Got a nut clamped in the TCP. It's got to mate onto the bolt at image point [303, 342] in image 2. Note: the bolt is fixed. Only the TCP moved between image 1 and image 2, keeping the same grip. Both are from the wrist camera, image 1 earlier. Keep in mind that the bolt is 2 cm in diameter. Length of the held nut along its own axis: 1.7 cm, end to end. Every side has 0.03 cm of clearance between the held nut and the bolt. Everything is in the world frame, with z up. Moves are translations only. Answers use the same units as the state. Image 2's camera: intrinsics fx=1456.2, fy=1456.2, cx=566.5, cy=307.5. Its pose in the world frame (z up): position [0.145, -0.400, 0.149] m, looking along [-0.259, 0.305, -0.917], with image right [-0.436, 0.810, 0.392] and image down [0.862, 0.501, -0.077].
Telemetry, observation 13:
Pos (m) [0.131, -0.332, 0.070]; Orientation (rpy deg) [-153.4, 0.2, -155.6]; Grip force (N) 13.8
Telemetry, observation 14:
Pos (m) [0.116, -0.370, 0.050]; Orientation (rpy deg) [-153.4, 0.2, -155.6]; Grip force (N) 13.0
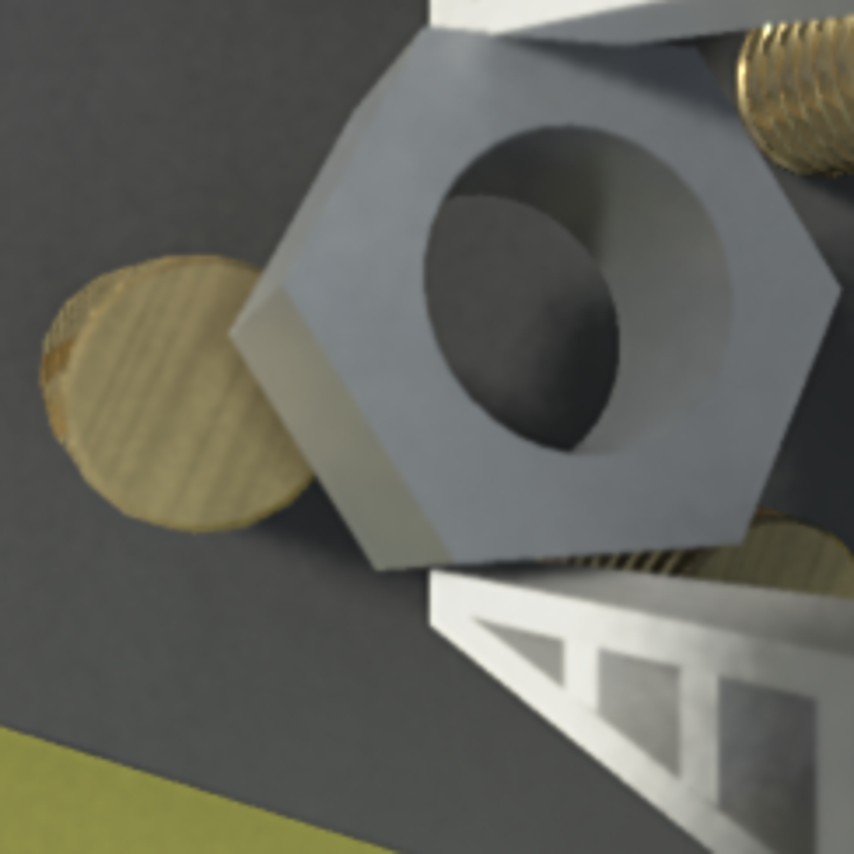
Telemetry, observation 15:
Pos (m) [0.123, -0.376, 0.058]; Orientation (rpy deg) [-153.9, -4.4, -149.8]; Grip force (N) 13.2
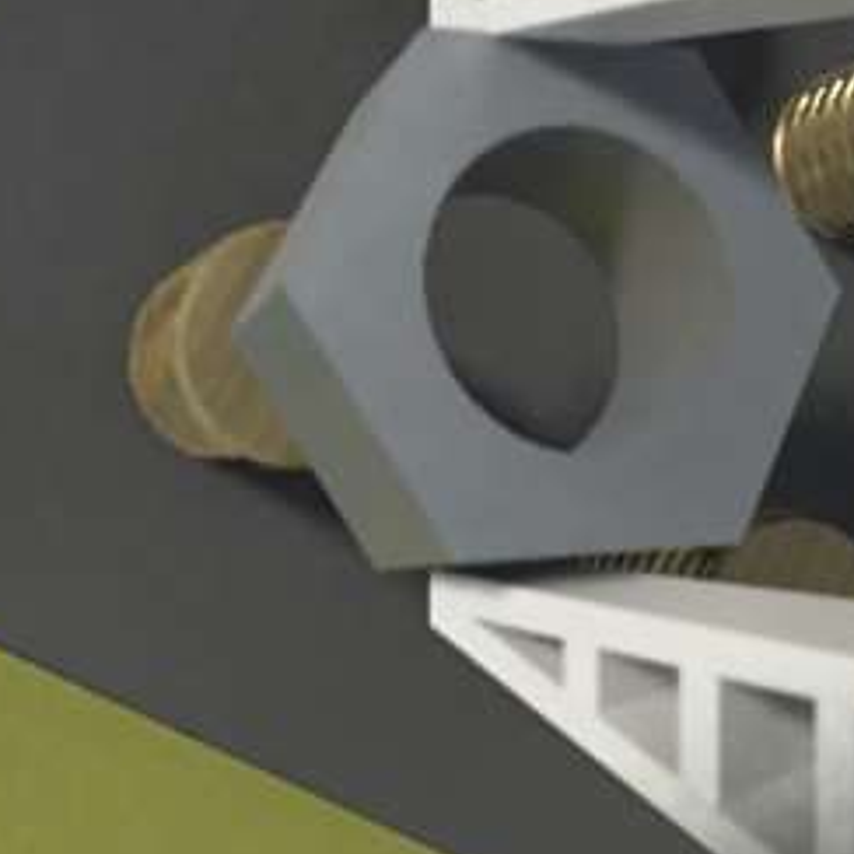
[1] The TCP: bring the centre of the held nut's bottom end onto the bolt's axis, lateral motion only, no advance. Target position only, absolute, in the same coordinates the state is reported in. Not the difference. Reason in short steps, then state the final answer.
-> Now at [0.123, -0.376, 0.058]
Move by [0.005, -0.009, 0.000]
x: 0.123 + 0.005 = 0.128
y: -0.376 - 0.009 = -0.385
z: 0.058 + 0.000 = 0.058
=> [0.128, -0.385, 0.058]
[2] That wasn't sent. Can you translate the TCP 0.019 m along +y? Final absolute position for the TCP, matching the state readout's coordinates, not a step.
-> [0.123, -0.357, 0.058]
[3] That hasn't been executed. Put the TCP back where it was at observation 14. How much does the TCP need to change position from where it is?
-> [-0.007, 0.006, -0.008]
